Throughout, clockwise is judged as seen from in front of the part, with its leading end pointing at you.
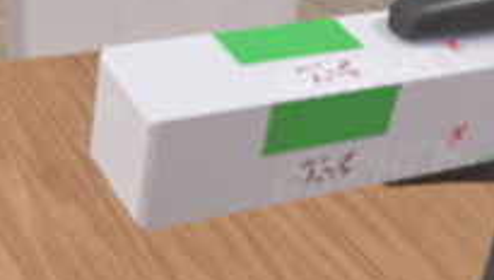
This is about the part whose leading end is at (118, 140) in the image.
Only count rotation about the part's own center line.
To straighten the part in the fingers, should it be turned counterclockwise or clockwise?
Counterclockwise
